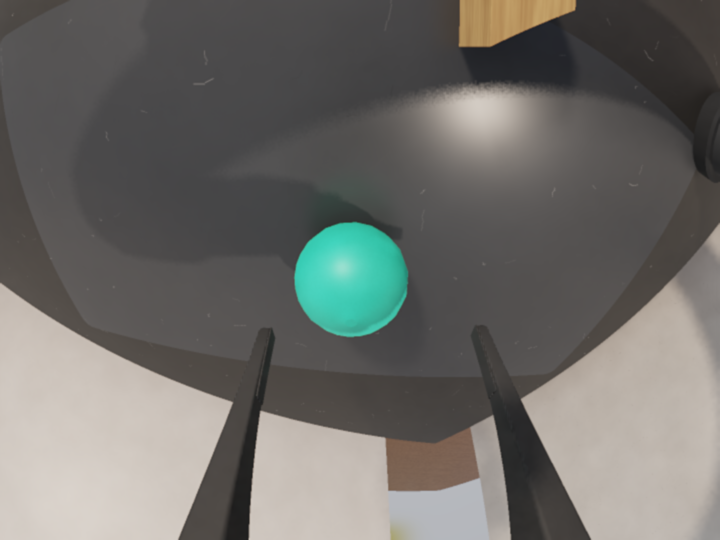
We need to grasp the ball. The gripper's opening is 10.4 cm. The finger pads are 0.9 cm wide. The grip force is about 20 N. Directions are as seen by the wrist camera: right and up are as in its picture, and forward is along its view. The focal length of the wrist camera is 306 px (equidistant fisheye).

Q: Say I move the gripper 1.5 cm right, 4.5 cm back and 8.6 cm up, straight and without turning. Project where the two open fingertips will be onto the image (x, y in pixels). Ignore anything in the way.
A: (282, 129) and (534, 142)

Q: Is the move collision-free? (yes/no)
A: yes

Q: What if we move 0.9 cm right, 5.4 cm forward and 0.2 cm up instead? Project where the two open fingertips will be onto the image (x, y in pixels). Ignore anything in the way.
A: (307, 314) and (456, 312)

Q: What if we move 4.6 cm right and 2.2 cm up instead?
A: (363, 290) and (545, 286)

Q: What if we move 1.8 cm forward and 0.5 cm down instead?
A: (282, 335) and (461, 333)

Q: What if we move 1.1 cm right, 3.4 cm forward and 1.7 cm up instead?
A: (304, 295) and (470, 293)
